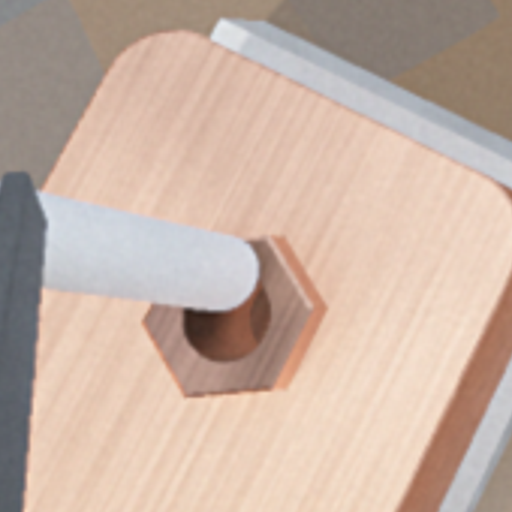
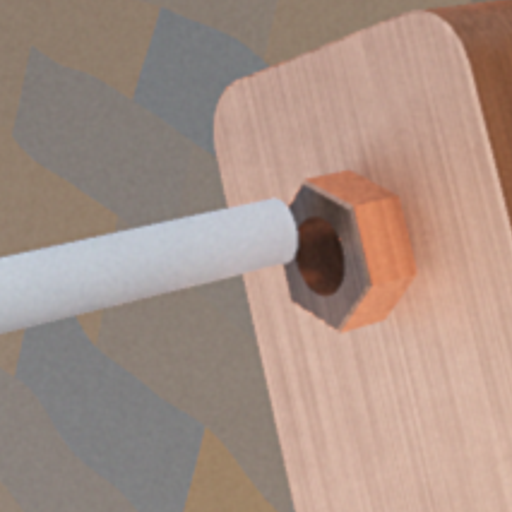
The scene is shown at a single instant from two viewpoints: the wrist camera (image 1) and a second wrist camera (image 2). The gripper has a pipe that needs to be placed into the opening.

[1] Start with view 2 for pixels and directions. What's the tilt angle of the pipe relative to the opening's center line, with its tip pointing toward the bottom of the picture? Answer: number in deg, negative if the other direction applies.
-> 0
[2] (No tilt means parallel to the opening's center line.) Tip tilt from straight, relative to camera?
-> 5° toward the camera.
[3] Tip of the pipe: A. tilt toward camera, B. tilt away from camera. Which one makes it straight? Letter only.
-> B
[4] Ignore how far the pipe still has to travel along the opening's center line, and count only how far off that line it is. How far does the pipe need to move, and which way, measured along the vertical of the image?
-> 3.9 mm toward the bottom
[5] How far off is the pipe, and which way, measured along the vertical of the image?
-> 3.9 mm toward the top
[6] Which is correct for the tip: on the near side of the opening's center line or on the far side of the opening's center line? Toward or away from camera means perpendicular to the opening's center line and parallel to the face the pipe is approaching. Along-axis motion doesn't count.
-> far side
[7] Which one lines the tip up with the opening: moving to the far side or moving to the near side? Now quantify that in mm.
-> 1.6 mm to the near side
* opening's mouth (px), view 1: (226, 315)
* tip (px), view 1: (222, 272)
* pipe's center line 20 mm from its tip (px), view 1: (148, 259)
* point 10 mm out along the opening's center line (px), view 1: (199, 315)
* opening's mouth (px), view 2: (319, 256)
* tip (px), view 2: (279, 230)
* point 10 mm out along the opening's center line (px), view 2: (248, 273)
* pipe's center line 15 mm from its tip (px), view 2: (163, 257)
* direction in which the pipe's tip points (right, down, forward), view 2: [0.81, -0.09, 0.58]
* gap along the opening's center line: 3.6 mm
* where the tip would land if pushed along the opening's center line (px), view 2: (303, 225)
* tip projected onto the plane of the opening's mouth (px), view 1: (231, 273)
